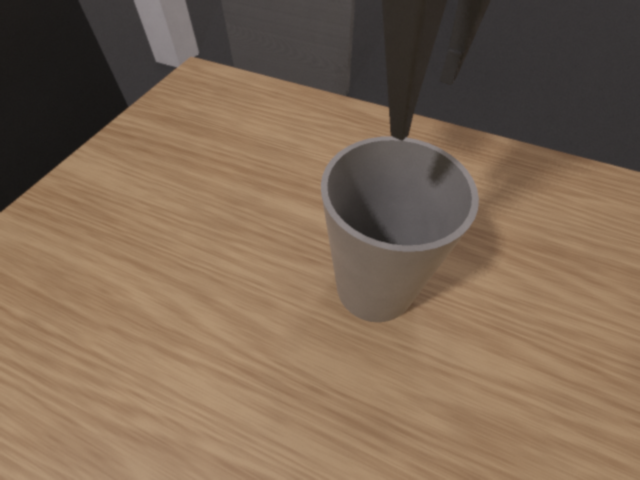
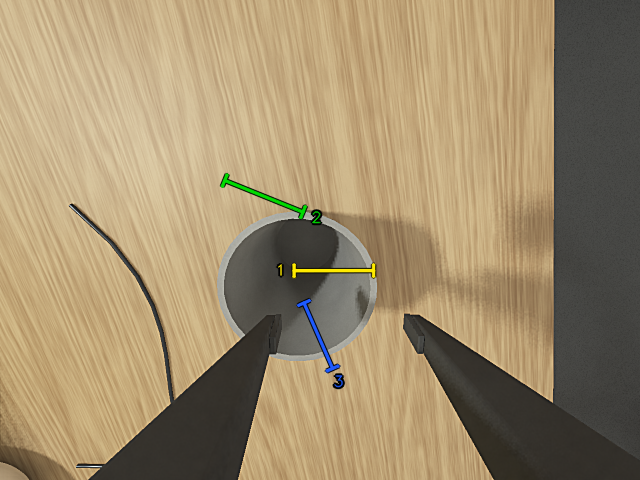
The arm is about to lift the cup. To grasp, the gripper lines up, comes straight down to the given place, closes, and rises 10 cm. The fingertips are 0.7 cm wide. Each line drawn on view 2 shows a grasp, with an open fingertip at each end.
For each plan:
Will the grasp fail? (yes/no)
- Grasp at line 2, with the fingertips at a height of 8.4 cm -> yes
